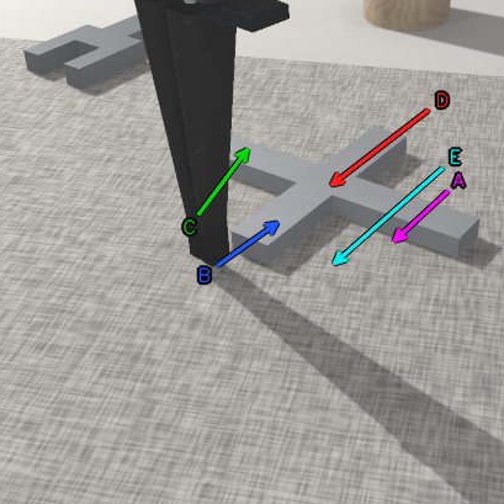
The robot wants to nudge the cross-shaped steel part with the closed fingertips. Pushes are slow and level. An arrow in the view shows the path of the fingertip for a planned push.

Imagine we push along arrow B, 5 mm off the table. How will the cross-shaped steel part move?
It slides along with almost no turn.
